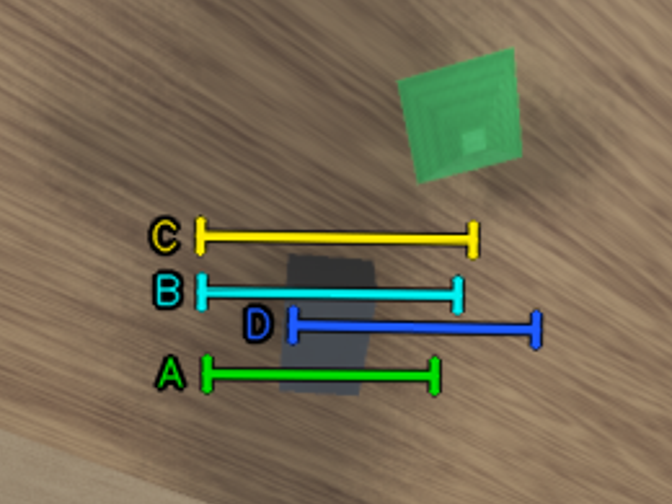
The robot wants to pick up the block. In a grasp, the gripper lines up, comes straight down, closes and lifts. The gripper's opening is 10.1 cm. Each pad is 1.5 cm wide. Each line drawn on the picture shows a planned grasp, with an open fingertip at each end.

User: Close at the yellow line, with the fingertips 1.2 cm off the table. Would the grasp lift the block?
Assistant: No
